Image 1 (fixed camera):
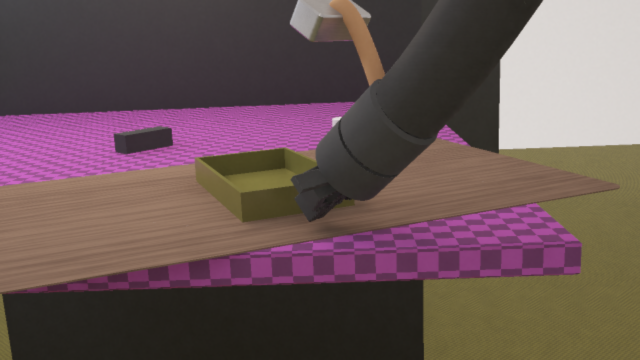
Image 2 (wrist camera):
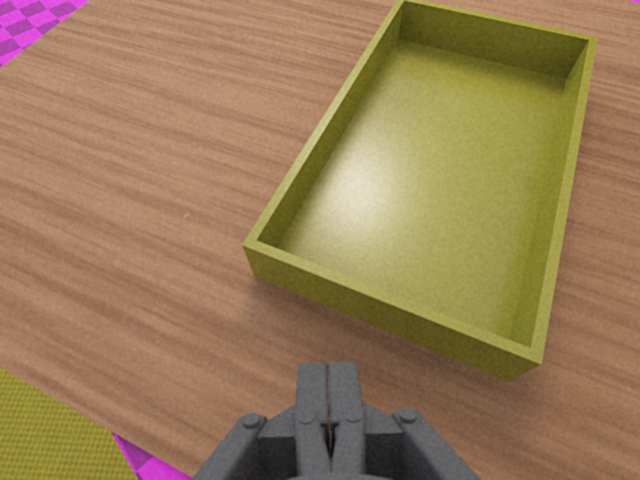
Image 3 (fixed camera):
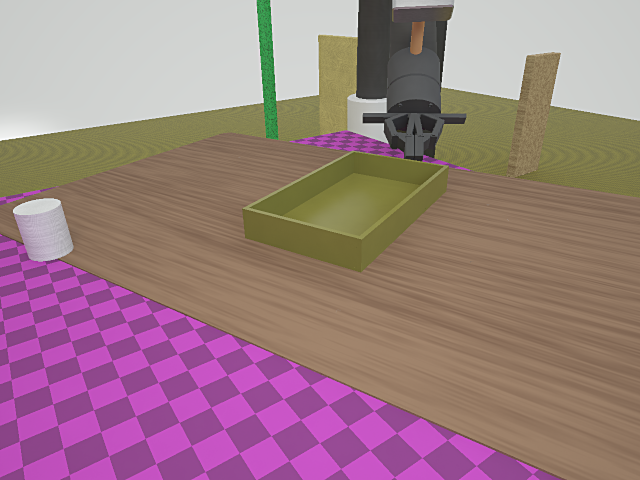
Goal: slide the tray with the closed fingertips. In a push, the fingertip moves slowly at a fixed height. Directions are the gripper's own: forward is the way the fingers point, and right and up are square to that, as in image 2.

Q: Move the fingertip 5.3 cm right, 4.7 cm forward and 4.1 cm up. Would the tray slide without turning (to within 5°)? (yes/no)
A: no

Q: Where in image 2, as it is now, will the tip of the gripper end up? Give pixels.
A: [446, 235]

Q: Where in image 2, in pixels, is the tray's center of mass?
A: [439, 153]
